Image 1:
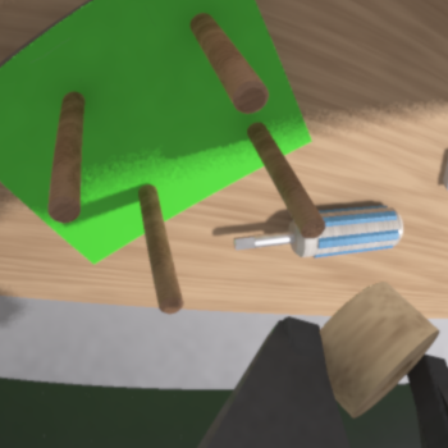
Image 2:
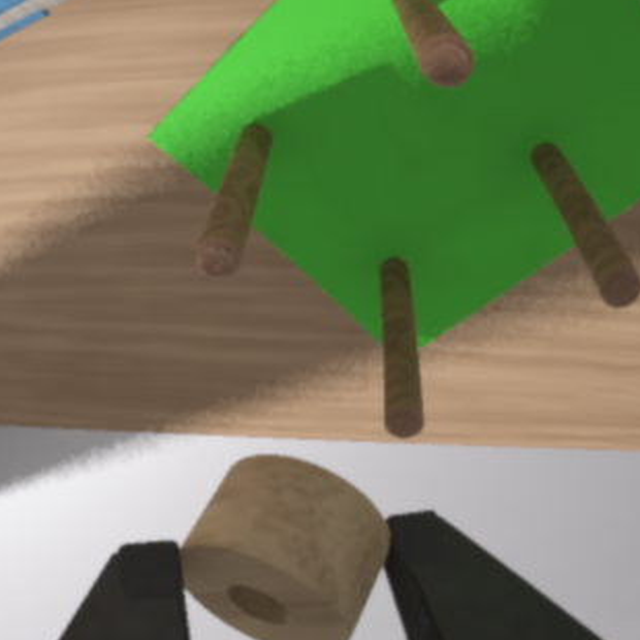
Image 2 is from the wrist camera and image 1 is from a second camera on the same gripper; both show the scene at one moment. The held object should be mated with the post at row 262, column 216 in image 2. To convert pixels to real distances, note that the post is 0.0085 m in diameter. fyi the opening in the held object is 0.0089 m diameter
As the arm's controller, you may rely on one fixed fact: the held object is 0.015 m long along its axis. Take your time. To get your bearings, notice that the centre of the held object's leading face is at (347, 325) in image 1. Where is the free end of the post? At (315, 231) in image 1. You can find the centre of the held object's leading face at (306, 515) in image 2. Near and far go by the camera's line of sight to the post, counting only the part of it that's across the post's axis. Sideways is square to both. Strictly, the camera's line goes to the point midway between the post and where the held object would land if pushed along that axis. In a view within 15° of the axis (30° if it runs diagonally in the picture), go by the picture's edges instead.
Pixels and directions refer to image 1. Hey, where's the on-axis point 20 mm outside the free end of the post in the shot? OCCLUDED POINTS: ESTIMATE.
(342, 279)
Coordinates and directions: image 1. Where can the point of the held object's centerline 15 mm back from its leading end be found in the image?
(397, 375)
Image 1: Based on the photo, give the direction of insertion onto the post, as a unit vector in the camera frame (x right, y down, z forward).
[-0.36, -0.73, 0.58]
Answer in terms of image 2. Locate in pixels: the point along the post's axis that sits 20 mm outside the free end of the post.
(195, 328)
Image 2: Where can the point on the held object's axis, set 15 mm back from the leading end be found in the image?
(258, 605)
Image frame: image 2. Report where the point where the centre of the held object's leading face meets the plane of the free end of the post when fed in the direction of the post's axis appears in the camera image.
(323, 323)
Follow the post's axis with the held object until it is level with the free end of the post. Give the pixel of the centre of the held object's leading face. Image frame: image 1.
(277, 193)
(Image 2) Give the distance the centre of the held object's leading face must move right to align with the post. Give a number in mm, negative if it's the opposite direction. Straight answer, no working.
-20.9
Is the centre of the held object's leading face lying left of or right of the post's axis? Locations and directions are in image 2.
right
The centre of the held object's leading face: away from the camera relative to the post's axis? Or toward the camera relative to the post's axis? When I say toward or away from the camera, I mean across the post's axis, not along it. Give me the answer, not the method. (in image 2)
away
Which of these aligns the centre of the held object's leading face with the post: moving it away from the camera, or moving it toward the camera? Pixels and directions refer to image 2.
toward
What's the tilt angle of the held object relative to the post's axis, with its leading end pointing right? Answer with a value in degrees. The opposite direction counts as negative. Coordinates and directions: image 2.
17
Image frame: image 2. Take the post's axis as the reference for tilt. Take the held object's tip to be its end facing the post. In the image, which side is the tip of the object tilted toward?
Right
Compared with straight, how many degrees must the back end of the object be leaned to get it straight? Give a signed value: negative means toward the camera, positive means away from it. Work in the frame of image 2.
-9°
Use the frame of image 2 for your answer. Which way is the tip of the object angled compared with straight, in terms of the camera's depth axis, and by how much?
Toward the camera, 9°
